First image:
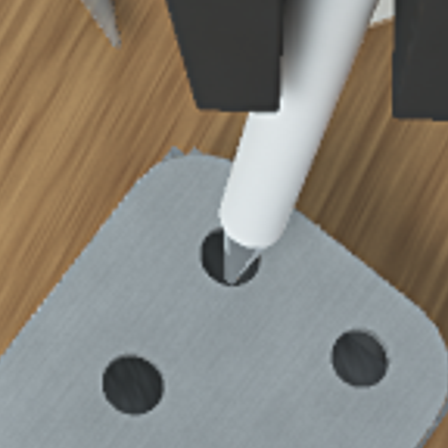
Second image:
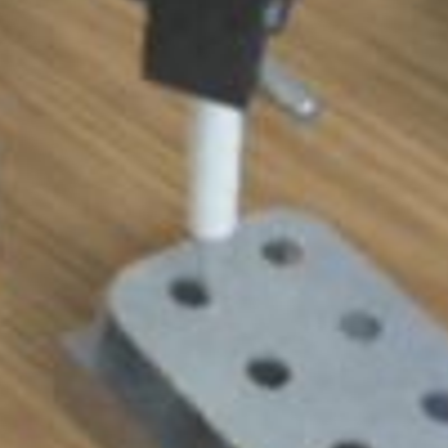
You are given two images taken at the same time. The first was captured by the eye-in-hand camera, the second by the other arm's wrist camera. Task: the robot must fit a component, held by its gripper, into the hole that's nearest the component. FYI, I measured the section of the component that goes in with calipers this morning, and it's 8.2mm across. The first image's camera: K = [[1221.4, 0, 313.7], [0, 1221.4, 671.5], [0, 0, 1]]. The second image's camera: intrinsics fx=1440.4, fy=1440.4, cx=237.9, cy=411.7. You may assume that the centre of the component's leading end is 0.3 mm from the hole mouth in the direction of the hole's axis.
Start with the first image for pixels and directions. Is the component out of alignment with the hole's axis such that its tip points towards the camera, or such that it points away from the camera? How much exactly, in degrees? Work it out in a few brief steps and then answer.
If it were straight, the component would be seen about 20° from end-on
It's seen about 29° from end-on
Its tail end leans 29 - 20 = 9° away from the camera, so its tip points towards the camera
So: 9° towards

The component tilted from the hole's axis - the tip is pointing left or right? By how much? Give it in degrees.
0°

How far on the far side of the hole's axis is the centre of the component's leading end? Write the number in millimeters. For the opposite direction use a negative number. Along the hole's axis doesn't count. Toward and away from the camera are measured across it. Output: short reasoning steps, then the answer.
The first image: tip at (230, 279), hole at (230, 255)
The second image: tip at (207, 296), hole at (190, 291)
Let g be the gap along the axis, d the offset away from the first image's camera, and s the offset to the right in the first image
s ≈ 1.2 mm
In the first image it looks -3.5 mm out along the axis: 0.35 g + 0.94 d - 0.01 s = -3.5
In the second image it looks -0.2 mm out along the axis: 0.73 g + 0.29 d + 0.62 s = -0.2
Solving: g = 0.2 mm, d = -3.8 mm
So: -3.8
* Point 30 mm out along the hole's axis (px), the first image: (255, 180)
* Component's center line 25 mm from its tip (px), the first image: (260, 195)
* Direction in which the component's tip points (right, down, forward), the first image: [-0.24, 0.17, 0.96]
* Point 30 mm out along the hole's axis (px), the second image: (214, 186)
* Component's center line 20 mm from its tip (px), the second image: (210, 221)
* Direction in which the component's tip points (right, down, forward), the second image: [-0.05, 0.73, 0.68]
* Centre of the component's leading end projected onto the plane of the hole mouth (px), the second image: (207, 297)
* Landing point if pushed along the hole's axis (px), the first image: (229, 280)

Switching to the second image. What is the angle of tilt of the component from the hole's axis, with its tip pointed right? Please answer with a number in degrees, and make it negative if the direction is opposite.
9

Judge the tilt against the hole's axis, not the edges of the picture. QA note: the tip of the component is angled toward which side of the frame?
Right
